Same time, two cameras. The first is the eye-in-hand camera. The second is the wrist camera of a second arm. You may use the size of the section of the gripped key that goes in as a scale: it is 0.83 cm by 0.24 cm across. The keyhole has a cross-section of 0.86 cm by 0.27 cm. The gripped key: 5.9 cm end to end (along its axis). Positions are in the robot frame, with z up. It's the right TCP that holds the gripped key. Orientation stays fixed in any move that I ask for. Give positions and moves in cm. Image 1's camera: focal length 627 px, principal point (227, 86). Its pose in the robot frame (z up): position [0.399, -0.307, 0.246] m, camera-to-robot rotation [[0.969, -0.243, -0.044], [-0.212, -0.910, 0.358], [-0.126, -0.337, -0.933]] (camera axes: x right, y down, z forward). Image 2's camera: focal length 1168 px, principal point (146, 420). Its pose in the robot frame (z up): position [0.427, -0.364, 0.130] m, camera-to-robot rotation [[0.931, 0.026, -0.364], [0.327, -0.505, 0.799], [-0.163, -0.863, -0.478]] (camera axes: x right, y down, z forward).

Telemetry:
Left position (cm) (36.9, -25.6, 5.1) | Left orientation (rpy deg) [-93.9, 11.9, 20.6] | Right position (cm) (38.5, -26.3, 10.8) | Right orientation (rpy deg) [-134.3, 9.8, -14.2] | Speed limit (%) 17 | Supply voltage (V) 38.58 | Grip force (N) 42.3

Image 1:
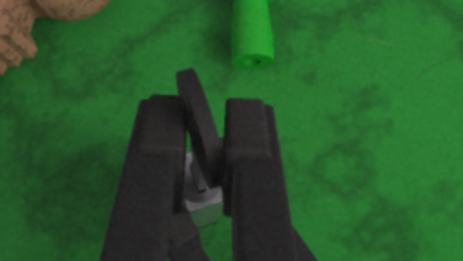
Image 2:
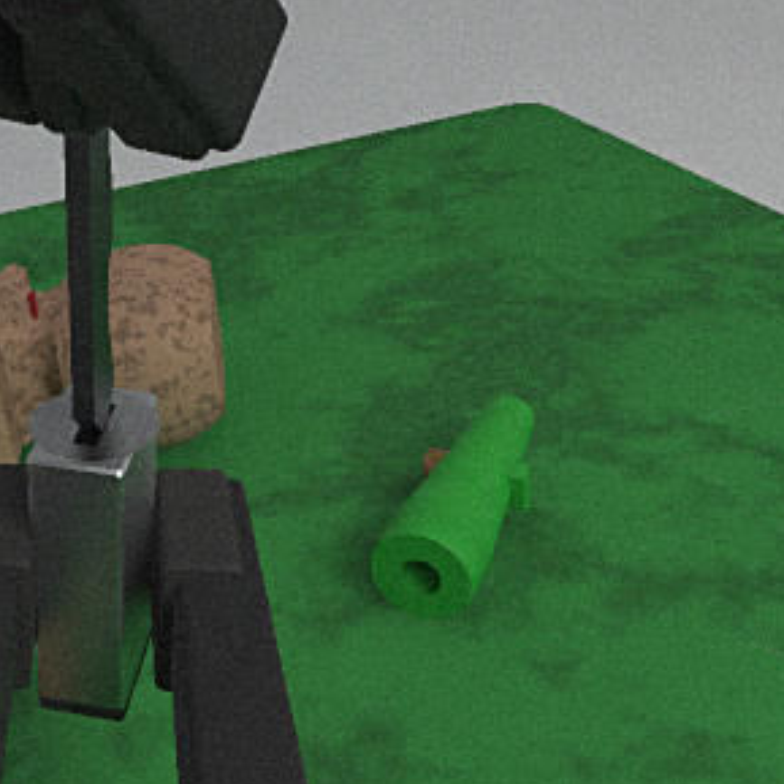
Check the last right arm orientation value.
[-134.3, 9.8, -14.2]
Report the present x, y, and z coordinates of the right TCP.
(38.5, -26.3, 10.8)
